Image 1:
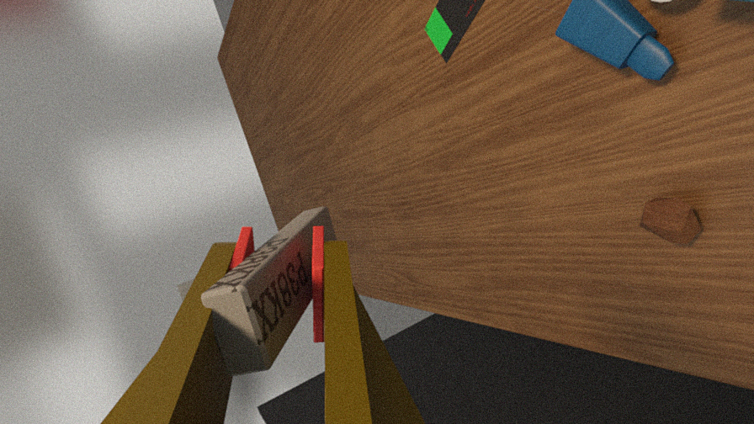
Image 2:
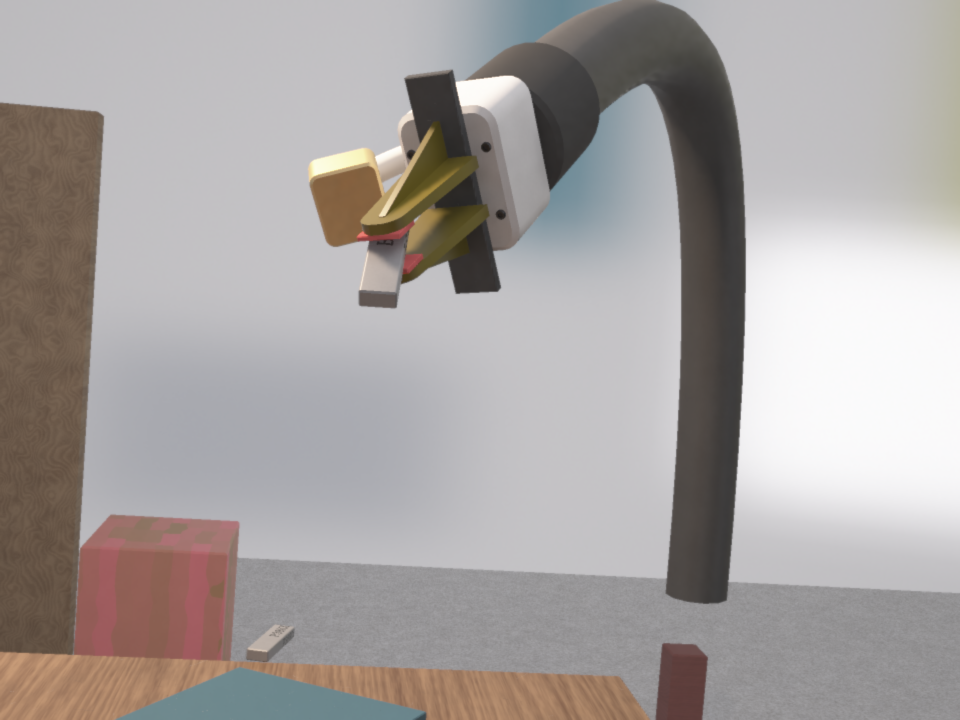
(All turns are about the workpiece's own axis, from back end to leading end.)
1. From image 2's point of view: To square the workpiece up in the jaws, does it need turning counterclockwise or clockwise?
Counterclockwise
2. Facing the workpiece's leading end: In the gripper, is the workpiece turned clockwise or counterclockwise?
Clockwise
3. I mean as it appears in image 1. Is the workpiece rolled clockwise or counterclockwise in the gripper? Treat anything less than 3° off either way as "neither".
Counterclockwise
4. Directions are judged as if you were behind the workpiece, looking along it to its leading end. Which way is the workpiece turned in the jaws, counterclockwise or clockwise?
Counterclockwise
